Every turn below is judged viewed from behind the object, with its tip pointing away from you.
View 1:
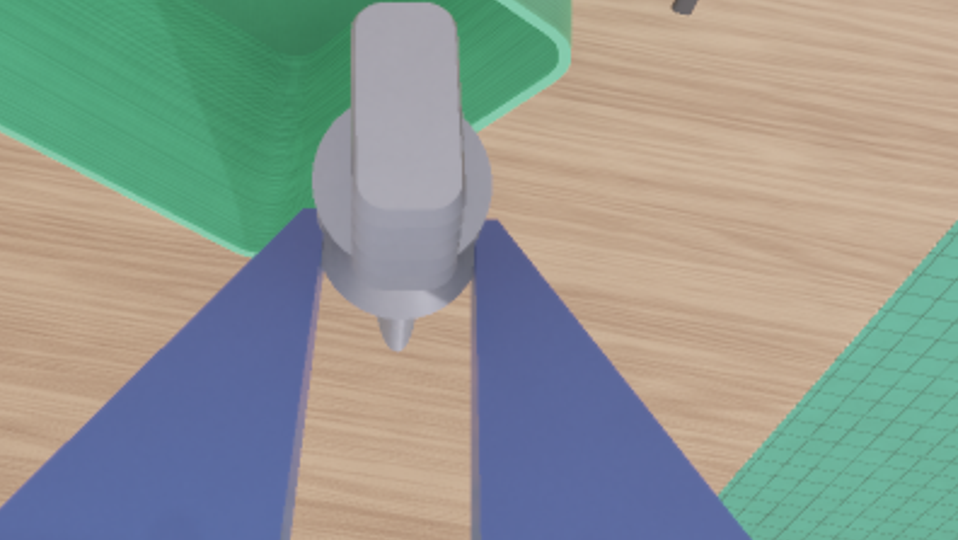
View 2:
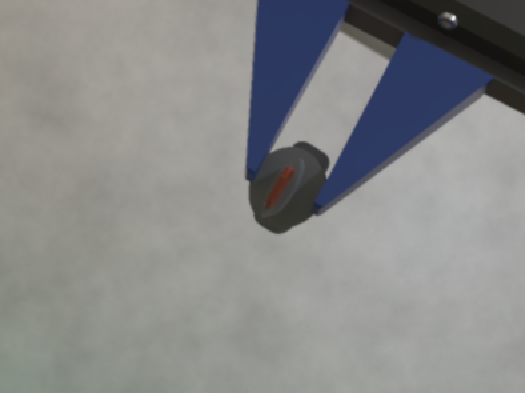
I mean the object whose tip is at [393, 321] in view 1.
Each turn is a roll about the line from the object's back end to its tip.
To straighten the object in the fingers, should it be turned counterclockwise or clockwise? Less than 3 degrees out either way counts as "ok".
Clockwise
